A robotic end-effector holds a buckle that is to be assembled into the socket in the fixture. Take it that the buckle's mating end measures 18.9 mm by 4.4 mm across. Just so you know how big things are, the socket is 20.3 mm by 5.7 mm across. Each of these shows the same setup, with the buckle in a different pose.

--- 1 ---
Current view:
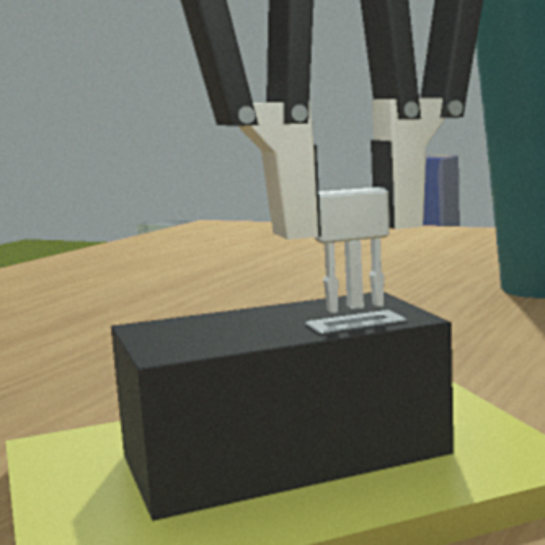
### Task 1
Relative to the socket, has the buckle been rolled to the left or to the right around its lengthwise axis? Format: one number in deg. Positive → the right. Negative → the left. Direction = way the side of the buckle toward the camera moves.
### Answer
0

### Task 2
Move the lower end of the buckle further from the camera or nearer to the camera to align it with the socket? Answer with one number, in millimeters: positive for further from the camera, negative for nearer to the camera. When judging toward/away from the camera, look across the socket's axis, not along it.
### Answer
0.0
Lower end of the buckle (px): [355, 307]

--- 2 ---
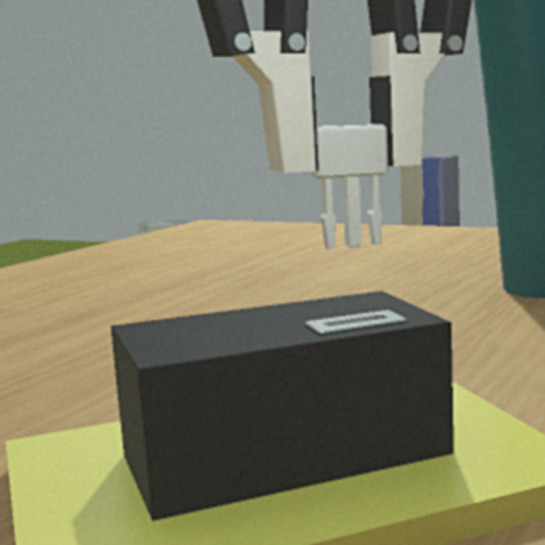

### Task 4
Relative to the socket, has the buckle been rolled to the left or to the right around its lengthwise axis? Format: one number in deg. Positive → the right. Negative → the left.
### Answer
0

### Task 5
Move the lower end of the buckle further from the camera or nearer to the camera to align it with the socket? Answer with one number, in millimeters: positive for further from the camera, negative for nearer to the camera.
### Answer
-0.1
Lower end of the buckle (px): [353, 246]

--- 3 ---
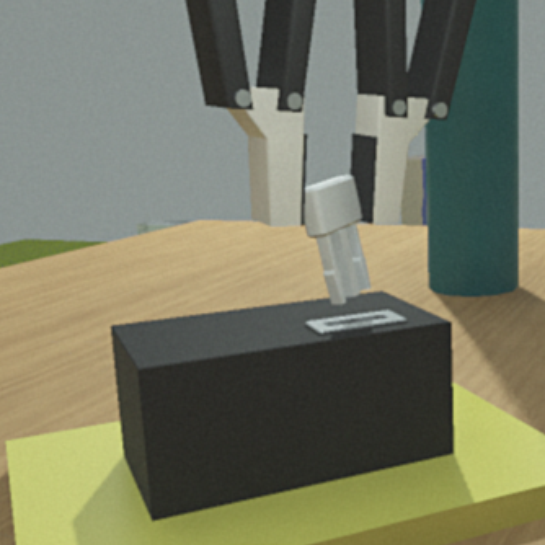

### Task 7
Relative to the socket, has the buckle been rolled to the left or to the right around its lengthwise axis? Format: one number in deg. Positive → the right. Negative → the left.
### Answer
36

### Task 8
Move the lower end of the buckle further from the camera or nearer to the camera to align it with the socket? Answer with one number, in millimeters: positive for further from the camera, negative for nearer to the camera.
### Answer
-2.6
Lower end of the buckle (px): [351, 296]

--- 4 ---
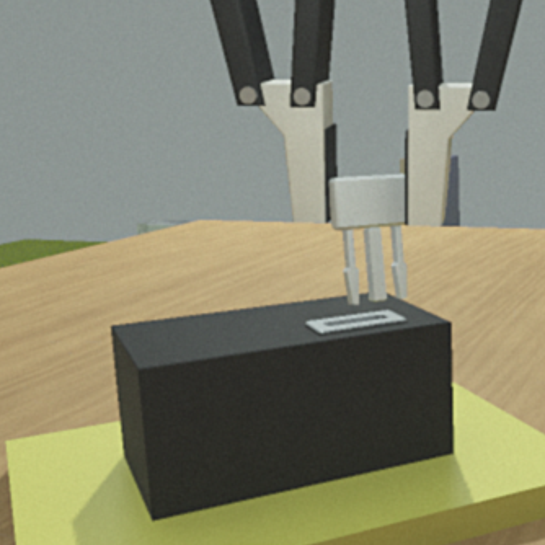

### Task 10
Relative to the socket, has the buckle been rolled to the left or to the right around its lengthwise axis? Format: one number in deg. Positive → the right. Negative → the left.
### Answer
0

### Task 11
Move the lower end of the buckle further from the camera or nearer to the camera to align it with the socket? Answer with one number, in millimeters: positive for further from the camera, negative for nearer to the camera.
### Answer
15.4
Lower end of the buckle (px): [378, 300]

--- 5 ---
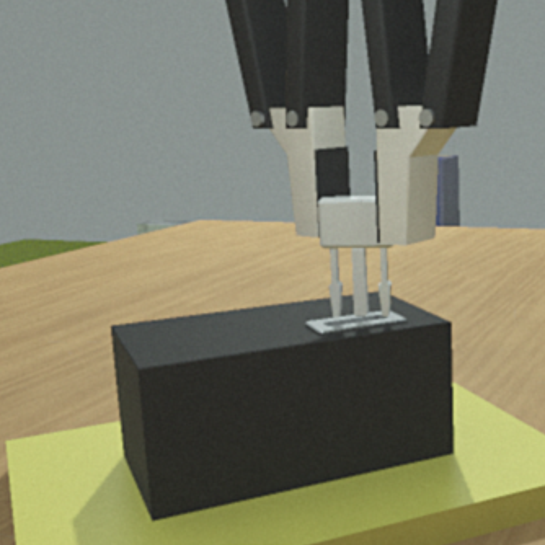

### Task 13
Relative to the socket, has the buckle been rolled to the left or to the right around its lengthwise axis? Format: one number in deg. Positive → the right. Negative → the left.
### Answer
-30

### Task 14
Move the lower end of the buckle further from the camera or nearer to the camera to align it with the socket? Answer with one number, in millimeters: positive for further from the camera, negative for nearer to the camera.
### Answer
2.6
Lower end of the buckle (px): [361, 315]

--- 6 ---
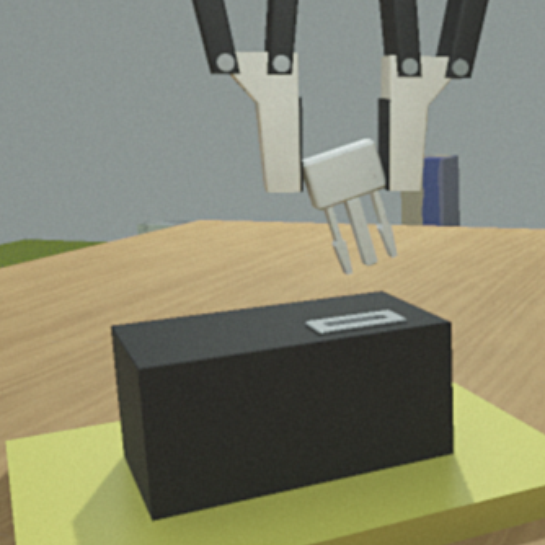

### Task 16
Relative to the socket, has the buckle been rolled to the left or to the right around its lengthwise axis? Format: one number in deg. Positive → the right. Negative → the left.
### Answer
-3

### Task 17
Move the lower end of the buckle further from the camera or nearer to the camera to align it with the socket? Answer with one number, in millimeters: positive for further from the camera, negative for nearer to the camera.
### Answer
0.9
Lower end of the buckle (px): [370, 264]

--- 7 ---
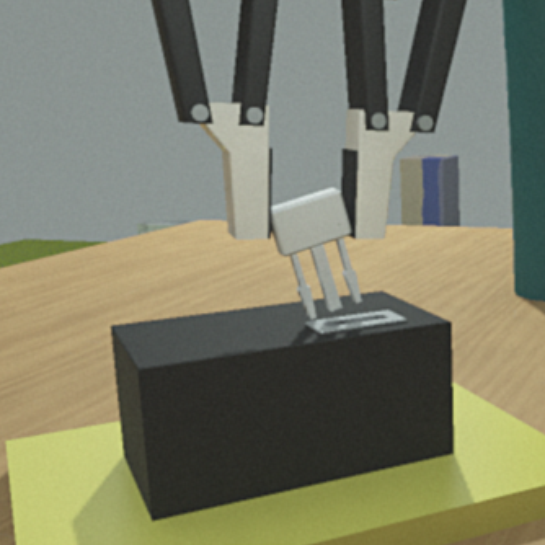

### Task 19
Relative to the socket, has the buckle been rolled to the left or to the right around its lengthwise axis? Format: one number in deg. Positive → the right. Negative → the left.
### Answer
-5

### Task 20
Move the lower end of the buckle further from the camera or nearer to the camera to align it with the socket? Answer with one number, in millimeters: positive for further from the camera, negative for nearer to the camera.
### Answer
-4.5
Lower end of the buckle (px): [334, 308]

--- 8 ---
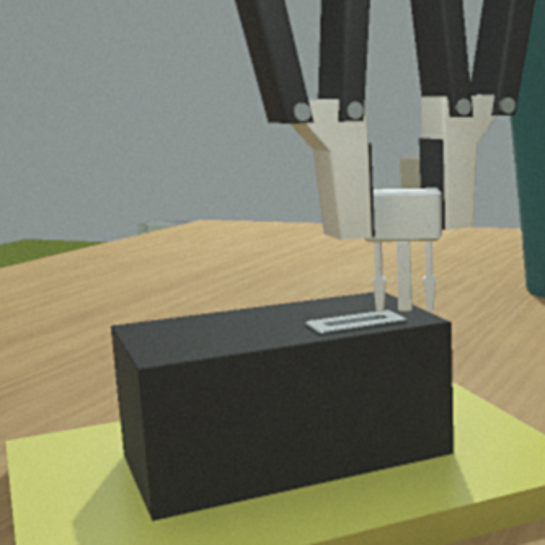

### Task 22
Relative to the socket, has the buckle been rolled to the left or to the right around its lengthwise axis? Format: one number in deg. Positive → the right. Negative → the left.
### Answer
-30

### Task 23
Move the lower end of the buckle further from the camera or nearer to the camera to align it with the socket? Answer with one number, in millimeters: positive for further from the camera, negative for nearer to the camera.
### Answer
8.0
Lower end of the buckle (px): [405, 310]
